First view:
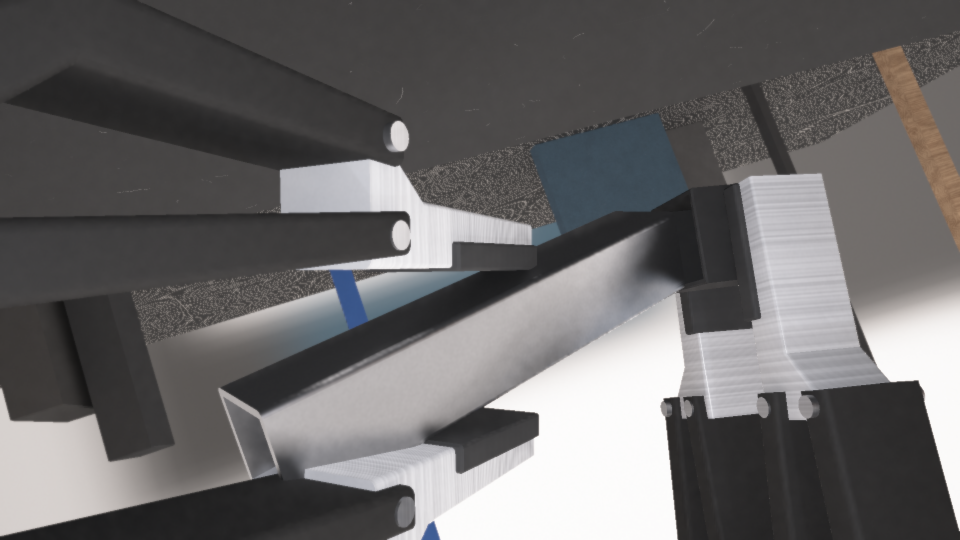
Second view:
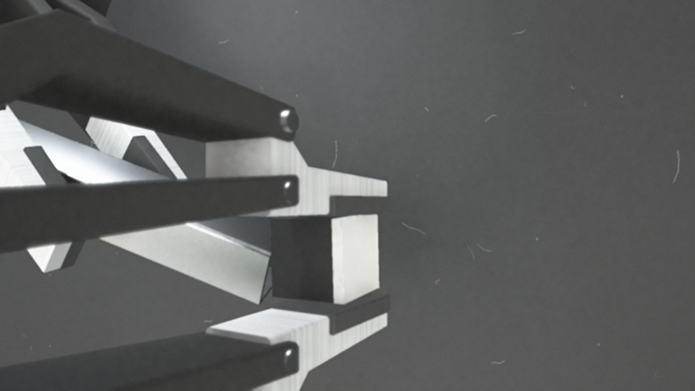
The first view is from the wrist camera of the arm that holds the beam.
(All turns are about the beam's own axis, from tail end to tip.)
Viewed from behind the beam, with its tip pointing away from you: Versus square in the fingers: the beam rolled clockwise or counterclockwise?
Clockwise

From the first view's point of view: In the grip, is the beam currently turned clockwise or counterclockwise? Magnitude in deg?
5° clockwise

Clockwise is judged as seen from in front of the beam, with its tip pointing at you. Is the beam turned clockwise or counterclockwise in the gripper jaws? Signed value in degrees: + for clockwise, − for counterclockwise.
-5
